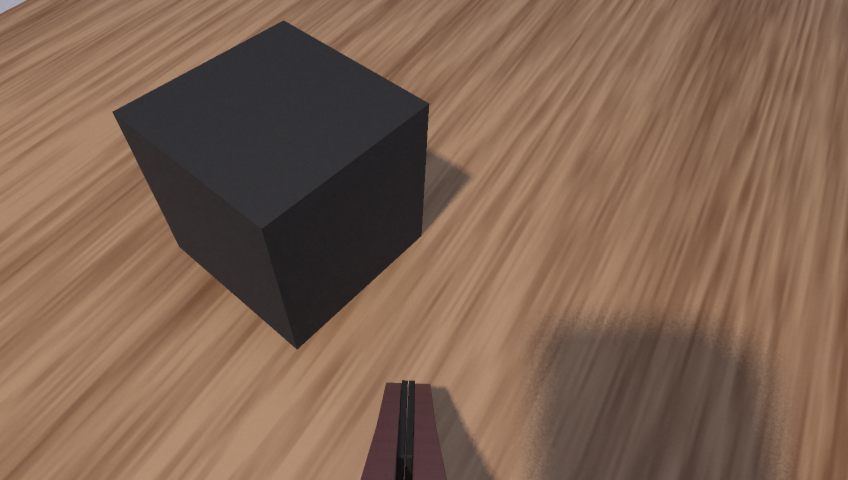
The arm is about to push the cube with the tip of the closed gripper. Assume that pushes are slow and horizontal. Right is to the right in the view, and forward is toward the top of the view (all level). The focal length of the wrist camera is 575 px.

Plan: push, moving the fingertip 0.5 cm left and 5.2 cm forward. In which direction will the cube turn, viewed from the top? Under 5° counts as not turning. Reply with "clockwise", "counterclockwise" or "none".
counterclockwise

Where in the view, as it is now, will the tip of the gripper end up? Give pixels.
(391, 210)

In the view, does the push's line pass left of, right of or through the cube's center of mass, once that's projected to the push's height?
Right of it
